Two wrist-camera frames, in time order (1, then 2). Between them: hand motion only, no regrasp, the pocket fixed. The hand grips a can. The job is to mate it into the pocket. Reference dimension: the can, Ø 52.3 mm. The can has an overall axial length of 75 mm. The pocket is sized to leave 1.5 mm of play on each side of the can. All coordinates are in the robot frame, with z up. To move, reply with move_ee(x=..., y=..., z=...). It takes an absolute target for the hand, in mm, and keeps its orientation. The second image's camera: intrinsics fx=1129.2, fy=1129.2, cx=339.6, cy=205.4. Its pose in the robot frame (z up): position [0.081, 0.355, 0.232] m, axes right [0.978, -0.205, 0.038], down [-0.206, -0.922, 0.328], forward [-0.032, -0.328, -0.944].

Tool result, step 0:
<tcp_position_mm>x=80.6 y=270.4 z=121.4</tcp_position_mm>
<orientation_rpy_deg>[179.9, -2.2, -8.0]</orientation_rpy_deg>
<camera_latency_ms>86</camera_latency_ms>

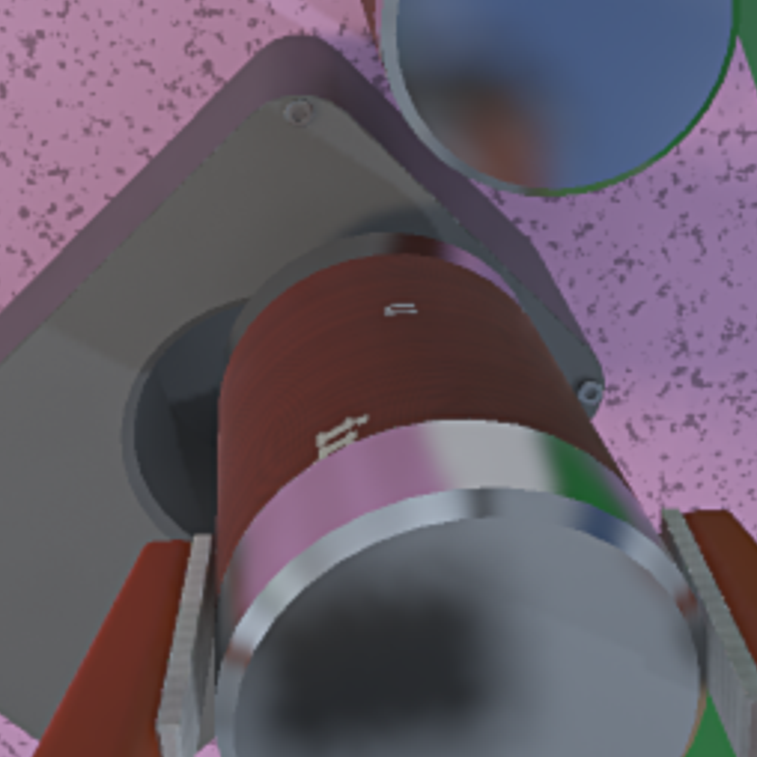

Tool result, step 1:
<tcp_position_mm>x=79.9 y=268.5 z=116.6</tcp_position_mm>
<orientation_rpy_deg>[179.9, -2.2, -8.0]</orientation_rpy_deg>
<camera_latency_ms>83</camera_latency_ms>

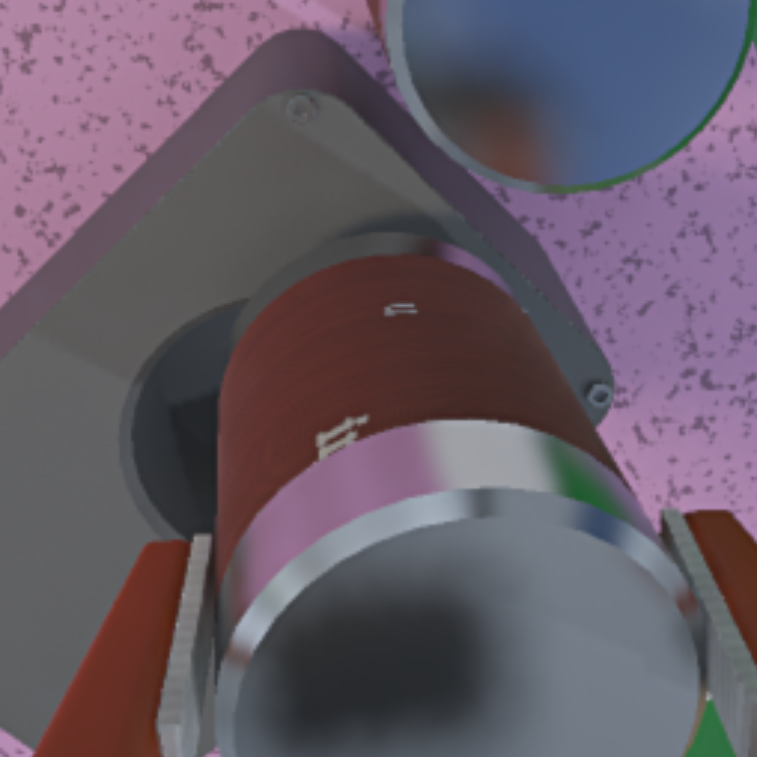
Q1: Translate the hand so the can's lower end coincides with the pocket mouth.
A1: move_ee(x=61.0, y=253.8, z=107.7)
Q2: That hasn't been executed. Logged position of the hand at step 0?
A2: x=80.6 y=270.4 z=121.4
